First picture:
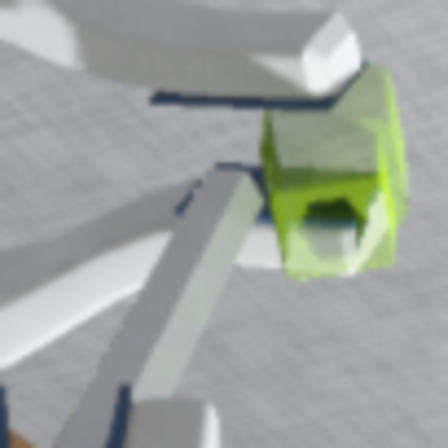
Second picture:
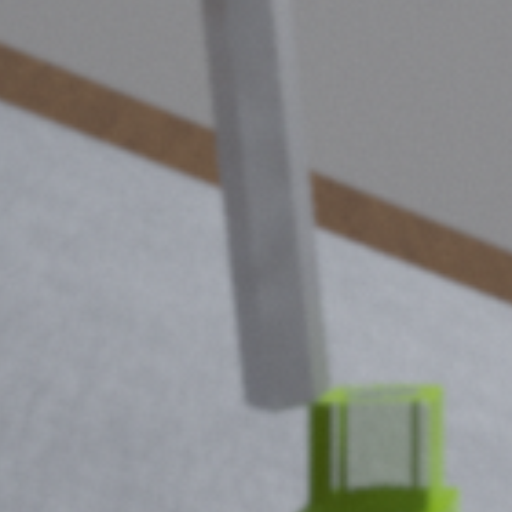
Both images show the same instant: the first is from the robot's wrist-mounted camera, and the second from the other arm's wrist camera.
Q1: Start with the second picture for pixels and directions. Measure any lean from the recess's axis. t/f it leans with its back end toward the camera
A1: true
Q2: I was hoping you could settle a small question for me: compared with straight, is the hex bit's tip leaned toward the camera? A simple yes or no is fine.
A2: No
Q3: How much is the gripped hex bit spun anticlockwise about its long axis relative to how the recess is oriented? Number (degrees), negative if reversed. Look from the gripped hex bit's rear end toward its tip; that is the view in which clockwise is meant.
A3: -10
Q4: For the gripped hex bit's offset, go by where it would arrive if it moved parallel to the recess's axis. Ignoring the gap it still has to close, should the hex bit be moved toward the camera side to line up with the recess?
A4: No
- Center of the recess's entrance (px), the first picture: [332, 229]
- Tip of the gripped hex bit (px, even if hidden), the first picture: [229, 195]
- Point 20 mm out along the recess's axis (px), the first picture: [328, 341]
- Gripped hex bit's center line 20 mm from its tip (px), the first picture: [178, 294]
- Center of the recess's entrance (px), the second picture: [378, 392]
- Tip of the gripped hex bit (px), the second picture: [288, 400]
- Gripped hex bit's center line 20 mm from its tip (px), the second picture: [264, 175]
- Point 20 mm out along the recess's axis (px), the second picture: [378, 179]
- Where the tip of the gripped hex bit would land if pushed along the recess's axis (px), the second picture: [288, 409]
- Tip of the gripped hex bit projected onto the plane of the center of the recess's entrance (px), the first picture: [230, 192]
